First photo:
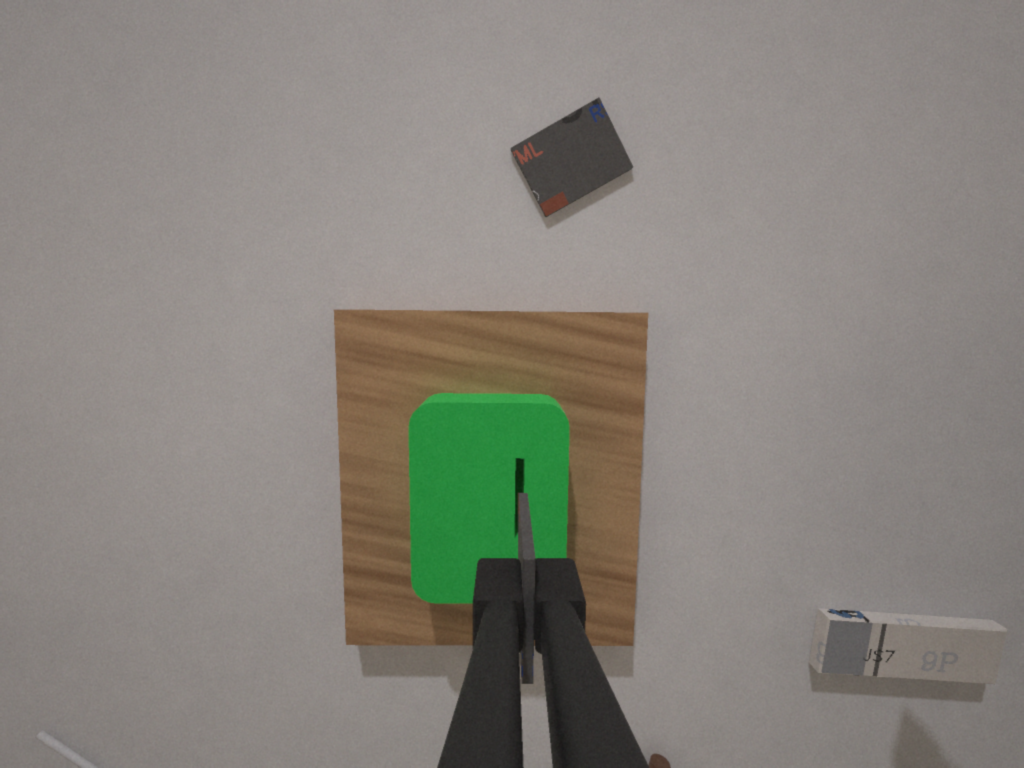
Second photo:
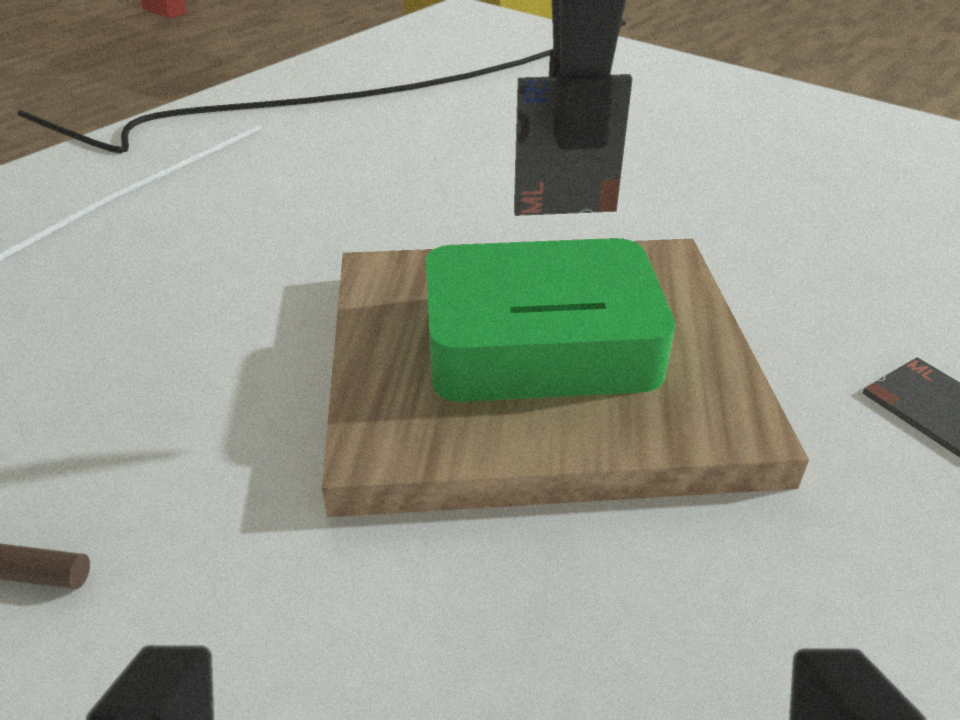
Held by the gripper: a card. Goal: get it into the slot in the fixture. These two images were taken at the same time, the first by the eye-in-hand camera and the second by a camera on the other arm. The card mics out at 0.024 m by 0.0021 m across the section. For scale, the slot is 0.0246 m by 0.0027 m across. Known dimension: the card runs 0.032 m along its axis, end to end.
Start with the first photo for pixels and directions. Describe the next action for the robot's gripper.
It's lined up and straight, so slide it straight in.

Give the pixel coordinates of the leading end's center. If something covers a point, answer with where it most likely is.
[522, 541]

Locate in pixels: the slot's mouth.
[519, 498]

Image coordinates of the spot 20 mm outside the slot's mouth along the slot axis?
[521, 527]

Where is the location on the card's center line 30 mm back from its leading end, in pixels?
[527, 615]

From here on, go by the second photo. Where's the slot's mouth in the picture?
[558, 307]

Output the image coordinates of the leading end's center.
[565, 211]

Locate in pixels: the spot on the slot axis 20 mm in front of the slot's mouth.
[563, 240]

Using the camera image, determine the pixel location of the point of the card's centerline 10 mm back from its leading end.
[568, 173]

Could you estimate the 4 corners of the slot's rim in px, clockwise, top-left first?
[509, 306], [604, 302], [606, 308], [510, 313]

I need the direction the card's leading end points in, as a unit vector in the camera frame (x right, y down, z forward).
[0.00, 0.76, 0.64]

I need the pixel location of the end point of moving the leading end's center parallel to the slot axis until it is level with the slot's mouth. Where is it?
[557, 307]

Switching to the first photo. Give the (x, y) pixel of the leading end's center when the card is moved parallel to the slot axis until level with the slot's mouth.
[519, 499]
